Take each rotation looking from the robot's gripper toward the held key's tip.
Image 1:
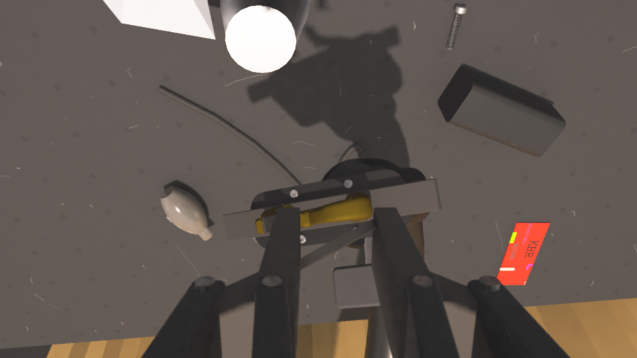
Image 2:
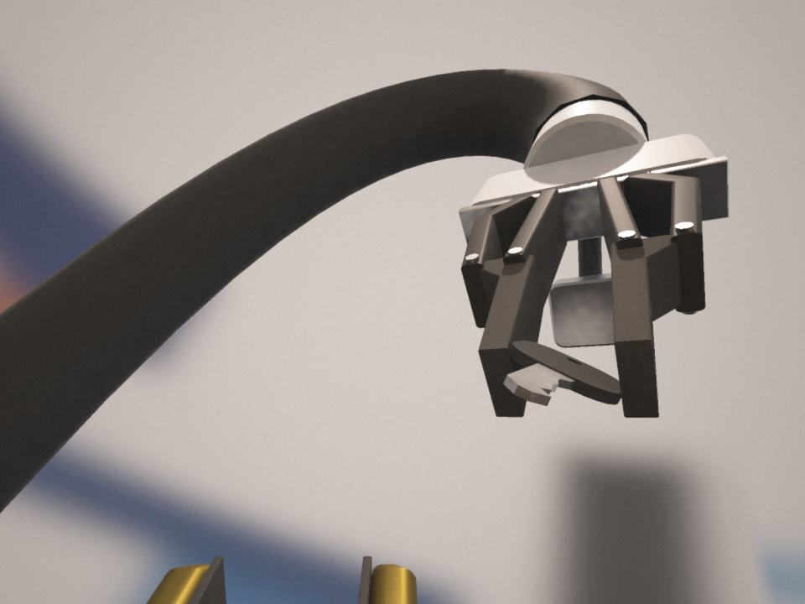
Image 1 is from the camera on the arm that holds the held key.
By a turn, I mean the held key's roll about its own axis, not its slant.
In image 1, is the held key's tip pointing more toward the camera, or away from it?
Away
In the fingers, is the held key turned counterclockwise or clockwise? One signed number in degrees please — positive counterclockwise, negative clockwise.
28.5
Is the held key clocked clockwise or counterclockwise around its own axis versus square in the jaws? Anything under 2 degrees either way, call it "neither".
Counterclockwise
